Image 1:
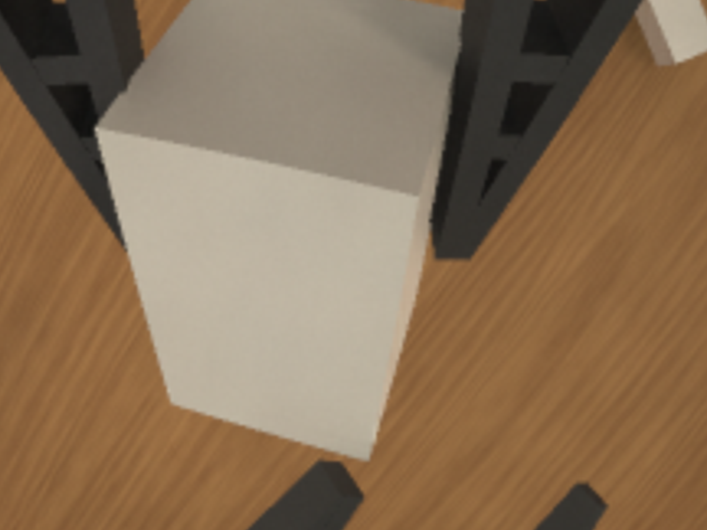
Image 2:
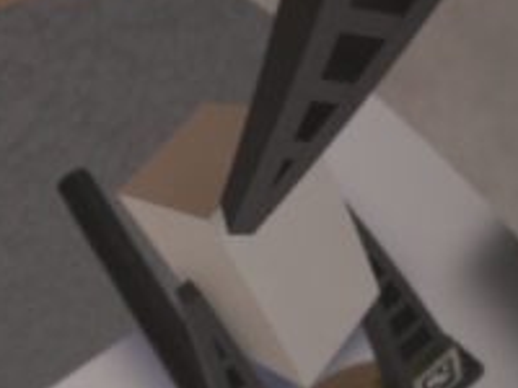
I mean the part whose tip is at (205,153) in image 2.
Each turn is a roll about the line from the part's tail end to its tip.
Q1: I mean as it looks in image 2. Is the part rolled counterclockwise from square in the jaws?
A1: Yes
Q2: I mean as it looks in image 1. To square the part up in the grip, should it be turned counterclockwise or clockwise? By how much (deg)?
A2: 17° counterclockwise
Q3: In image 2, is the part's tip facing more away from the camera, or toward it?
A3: Toward
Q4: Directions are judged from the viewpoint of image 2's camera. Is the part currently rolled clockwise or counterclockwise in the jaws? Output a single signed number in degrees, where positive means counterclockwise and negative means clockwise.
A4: 17
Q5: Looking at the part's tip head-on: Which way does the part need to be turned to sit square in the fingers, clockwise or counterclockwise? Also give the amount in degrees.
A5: 17° clockwise
